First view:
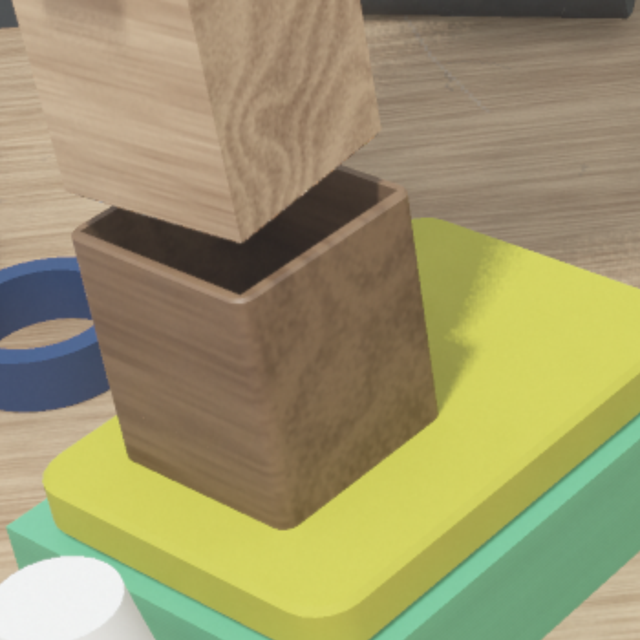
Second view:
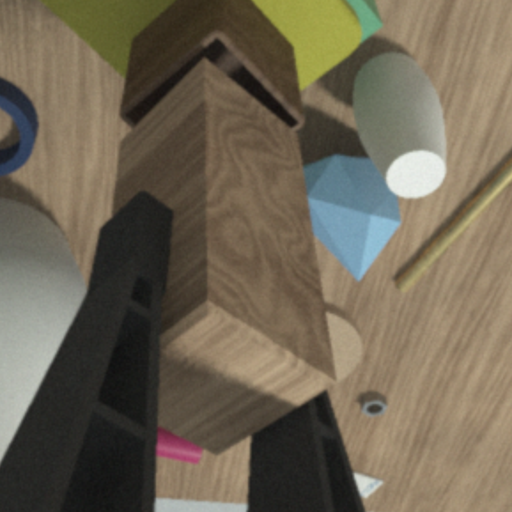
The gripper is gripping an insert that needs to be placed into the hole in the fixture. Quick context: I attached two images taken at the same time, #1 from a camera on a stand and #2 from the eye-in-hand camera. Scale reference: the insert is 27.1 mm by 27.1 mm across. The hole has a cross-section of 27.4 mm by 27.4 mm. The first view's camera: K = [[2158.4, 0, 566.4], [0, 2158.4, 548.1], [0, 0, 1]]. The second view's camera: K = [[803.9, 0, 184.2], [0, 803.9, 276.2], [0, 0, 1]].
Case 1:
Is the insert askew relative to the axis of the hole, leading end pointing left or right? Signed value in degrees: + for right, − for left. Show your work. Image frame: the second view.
Leading end at (208, 134)
50 mm back along its center line: (211, 299)
If it were straight, that would be at (205, 295)
The difference has a component of 5.9 px right
At about 5.82 px/mm, that's 5.9 / 5.82 = 1.0 mm
Its tail end leans asin(1.0 / 50) = 1° that way, so its leading end points left
=> -1
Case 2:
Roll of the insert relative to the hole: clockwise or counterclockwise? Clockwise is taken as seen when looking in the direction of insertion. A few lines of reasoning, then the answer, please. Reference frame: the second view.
Across its leading end, its midline runs from (165, 101) to (248, 165)
Matched to the hole, that would run from (168, 98) to (245, 168)
So it's rolled about 5° counterclockwise
=> counterclockwise
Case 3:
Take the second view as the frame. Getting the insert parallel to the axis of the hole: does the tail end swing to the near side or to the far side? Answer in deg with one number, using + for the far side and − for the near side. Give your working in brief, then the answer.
If it were straight, the insert would be seen about 33° from end-on
It's seen about 34° from end-on
Its tail end leans 34 - 33 = 1° to the far side, so its leading end points to the near side
=> -1
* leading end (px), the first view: (226, 168)
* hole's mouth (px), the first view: (239, 210)
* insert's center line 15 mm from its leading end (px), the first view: (201, 56)
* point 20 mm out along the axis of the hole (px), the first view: (209, 60)
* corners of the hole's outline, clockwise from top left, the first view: (79, 231), (238, 135), (398, 190), (240, 295)
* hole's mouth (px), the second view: (211, 118)
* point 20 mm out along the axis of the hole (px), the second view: (211, 171)
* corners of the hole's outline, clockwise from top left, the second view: (124, 114), (217, 37), (299, 122), (207, 189)
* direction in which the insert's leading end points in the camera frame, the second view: [0.01, -0.69, 0.72]
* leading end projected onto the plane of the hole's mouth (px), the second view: (208, 121)
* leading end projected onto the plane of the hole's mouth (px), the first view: (234, 208)
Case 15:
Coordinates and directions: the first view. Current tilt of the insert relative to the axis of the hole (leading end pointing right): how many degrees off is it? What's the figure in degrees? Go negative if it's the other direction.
1
